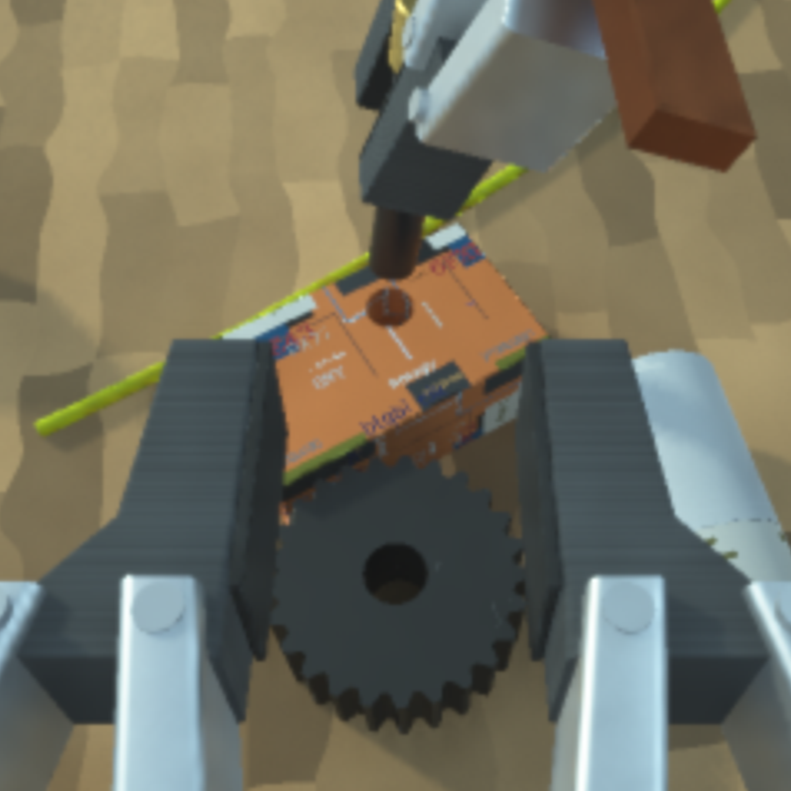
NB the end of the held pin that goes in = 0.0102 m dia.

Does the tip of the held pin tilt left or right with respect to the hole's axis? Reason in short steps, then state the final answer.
Tip at (391, 262)
10 mm back along its center line: (397, 229)
If it were straight, that would be at (390, 231)
The difference has a component of 7.5 px right
At about 4.97 px/mm, that's 7.5 / 4.97 = 1.5 mm
Its upper end leans asin(1.5 / 10) = 9° that way, so its tip points left
Answer: left

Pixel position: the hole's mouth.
(390, 307)

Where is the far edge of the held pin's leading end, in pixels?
(390, 244)

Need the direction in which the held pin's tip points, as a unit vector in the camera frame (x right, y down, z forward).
[-0.14, 0.55, 0.83]

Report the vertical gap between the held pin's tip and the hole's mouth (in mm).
16.6

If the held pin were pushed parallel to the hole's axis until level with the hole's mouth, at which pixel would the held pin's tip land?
(394, 308)
